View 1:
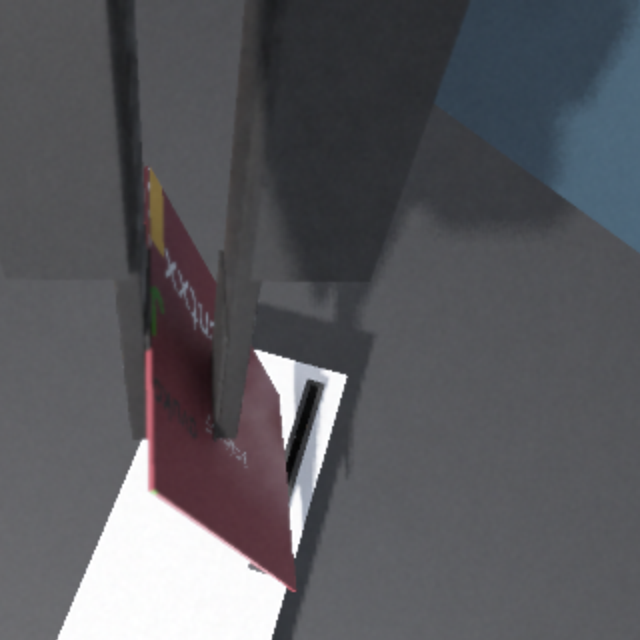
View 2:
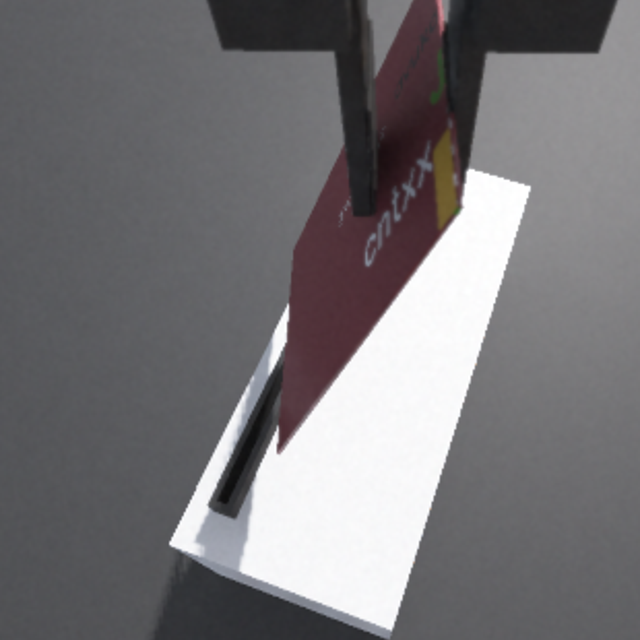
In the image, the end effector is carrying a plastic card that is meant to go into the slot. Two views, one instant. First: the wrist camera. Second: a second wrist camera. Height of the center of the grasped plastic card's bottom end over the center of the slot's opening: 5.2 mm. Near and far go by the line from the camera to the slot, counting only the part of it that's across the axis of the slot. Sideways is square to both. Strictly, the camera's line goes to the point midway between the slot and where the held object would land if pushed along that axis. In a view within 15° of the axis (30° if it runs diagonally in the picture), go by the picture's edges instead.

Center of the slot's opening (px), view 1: (289, 466)
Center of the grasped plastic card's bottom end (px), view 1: (286, 488)
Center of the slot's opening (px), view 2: (277, 385)
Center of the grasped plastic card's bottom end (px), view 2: (287, 342)
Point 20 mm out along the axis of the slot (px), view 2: (264, 351)
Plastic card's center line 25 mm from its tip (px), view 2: (319, 286)
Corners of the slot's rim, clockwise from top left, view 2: (318, 286), (327, 289), (227, 504), (216, 500)
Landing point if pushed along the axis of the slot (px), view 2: (289, 351)
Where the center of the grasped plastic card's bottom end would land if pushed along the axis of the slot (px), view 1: (283, 496)
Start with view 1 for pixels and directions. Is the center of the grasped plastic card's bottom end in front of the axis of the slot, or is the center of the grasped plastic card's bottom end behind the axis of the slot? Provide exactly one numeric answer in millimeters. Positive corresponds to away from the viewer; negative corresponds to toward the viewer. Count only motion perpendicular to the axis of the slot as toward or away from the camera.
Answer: -9
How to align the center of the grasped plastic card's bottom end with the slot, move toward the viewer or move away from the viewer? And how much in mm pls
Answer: 9 mm away
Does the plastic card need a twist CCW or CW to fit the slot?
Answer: It needs a 20° twist CW.
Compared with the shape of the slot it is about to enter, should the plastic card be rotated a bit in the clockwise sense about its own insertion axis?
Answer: Yes
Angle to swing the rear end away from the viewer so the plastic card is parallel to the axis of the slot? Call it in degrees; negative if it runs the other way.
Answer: 13
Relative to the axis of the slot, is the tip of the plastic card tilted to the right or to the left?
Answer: Right
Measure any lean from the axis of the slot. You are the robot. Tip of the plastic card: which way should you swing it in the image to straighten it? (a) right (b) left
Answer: b
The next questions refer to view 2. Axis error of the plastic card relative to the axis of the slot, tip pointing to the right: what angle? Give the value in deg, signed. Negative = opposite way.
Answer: -22
